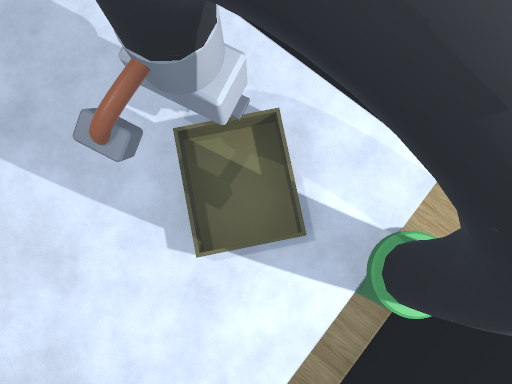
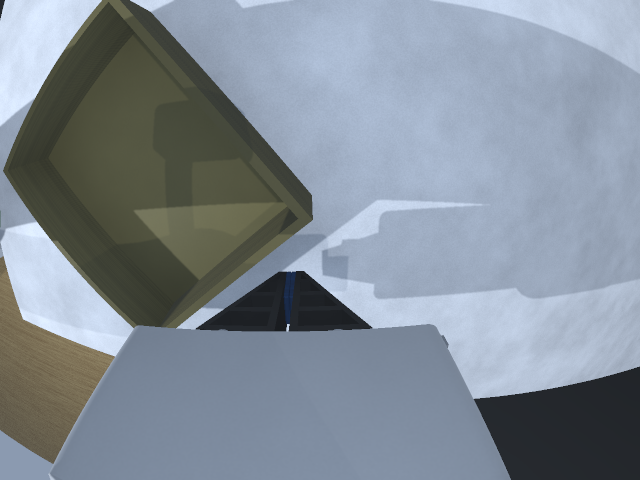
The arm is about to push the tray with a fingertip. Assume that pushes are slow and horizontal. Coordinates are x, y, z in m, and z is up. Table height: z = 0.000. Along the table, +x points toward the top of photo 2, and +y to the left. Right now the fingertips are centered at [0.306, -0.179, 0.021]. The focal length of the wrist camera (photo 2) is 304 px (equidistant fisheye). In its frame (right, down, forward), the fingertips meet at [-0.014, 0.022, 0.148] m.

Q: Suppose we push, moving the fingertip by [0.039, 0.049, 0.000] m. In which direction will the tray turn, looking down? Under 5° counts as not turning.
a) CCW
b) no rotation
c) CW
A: b
